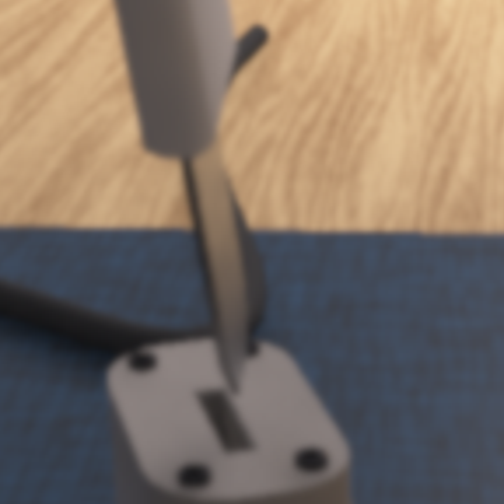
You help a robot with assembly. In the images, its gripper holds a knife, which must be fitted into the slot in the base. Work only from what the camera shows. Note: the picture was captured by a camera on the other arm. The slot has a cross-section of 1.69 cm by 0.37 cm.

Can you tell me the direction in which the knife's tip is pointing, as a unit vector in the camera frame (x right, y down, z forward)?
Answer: [0.18, 0.81, 0.55]

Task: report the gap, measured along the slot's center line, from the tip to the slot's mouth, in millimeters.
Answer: 6.6

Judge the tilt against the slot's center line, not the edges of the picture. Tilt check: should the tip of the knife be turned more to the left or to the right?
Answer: left

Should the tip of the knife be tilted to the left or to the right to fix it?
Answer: The tip should be tilted to the left.

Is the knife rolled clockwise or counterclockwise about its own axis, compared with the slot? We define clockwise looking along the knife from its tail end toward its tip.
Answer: clockwise

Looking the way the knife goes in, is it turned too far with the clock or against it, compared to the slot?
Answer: With it

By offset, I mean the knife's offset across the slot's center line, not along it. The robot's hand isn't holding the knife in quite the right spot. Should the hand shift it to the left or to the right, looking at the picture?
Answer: It should shift it to the left.

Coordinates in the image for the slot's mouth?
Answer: [224, 419]

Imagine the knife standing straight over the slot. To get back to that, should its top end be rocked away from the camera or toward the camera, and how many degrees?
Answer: Away from the camera, 19 degrees.

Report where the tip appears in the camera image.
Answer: [240, 372]

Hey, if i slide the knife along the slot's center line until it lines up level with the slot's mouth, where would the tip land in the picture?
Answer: [242, 420]

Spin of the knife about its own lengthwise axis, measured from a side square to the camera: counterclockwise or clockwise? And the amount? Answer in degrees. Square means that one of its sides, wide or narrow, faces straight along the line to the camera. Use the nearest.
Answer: 15° clockwise

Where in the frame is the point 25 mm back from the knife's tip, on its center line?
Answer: [213, 221]

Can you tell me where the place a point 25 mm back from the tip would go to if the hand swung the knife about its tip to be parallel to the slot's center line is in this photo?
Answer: [232, 185]
